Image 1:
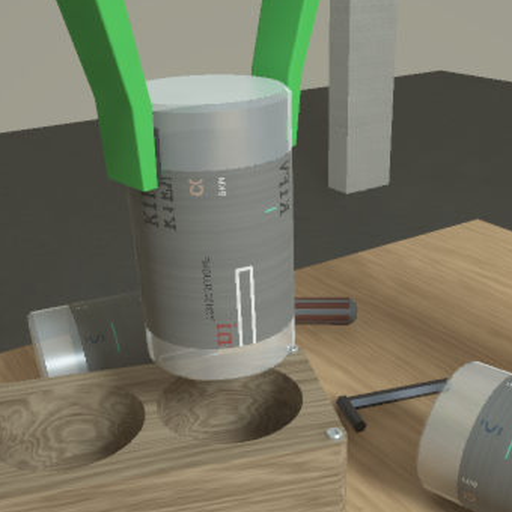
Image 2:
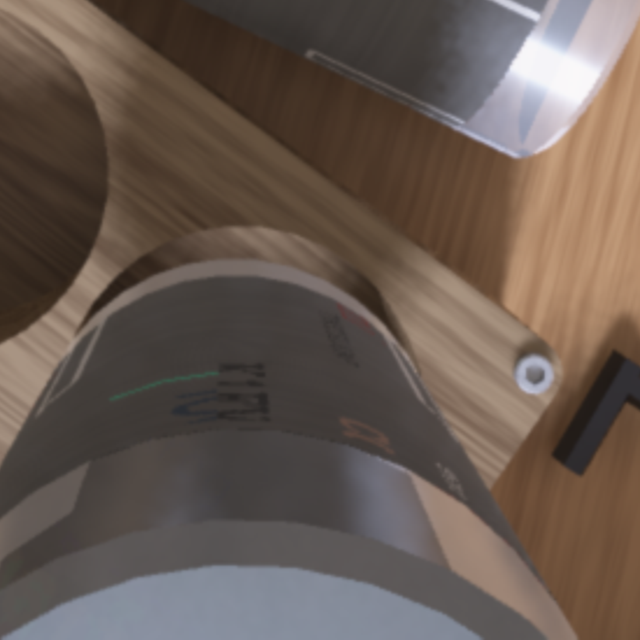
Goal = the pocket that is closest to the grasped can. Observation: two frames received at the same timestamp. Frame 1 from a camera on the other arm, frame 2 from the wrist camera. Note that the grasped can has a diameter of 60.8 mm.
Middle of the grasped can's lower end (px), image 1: [222, 345]
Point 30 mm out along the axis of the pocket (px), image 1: [225, 339]

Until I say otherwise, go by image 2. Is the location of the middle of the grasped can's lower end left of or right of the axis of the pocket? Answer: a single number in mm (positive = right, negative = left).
-1.3

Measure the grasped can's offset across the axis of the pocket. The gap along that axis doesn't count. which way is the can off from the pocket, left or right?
left
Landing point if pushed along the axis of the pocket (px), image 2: [233, 409]
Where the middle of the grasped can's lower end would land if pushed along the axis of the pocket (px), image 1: [226, 400]
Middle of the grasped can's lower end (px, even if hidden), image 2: [234, 464]

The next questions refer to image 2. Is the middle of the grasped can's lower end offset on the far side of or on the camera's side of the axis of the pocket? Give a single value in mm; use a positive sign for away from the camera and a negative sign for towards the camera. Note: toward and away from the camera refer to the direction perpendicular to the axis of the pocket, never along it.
-0.9

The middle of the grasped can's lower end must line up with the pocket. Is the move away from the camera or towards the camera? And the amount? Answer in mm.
0.9 mm away
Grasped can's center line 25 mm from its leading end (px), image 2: [235, 532]
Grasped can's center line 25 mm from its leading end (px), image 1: [218, 290]
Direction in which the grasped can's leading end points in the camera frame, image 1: [0.02, 0.86, 0.51]

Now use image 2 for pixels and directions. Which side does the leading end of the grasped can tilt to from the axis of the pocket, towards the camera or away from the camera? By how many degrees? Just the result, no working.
0.4 degrees towards
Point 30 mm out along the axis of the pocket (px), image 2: [243, 475]
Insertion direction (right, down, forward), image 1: [0.02, 0.86, 0.50]
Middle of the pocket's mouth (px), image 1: [230, 400]
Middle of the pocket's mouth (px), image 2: [241, 414]
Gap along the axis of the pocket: 27.7 mm
